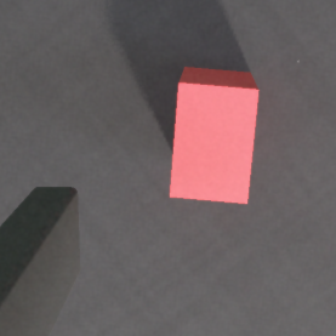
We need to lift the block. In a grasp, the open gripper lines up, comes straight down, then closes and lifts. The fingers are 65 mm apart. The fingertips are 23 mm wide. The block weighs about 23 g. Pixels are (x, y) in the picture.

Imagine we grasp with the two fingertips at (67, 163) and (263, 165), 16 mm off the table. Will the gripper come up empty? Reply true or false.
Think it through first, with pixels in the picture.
Way in: clear.
The fingers overlap it by 16 mm from their tips.
Width at the pads: 24 mm
Once gripped, the pads press on it head-on.
Weight: about 23 g
Center of mass: (213, 129), 12 mm horizontally from the middle of where it's gripped
The pads can hold that.
Answer: false
